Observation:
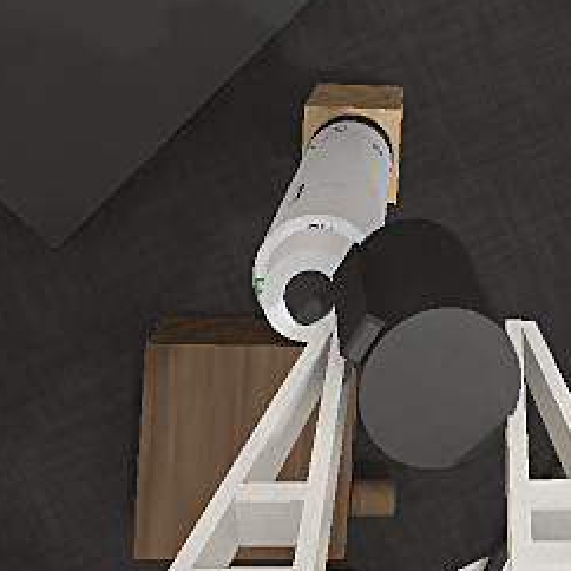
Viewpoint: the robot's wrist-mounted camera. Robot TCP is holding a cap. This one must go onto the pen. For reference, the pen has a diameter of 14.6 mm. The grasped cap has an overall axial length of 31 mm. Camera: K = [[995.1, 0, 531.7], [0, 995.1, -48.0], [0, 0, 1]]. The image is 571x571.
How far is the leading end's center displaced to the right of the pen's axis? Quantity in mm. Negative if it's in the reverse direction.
13
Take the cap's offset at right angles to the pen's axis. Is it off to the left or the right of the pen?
right
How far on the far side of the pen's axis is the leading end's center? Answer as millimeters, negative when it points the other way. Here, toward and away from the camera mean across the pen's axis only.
-6
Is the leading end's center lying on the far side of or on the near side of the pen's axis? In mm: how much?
6 mm to the near side
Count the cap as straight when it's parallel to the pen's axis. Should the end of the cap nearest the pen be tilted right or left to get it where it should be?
right
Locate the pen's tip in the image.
(306, 309)
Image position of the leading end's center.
(409, 280)
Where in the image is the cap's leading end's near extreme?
(419, 217)
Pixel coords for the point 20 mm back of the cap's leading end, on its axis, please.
(428, 343)
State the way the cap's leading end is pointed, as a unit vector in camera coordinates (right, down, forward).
[-0.23, -0.05, 0.97]
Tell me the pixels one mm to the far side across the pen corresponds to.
7.3
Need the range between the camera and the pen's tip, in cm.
14.6 cm
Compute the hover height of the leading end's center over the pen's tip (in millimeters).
1
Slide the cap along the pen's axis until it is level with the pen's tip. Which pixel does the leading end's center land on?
(409, 277)
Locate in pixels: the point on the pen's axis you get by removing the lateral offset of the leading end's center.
(305, 313)
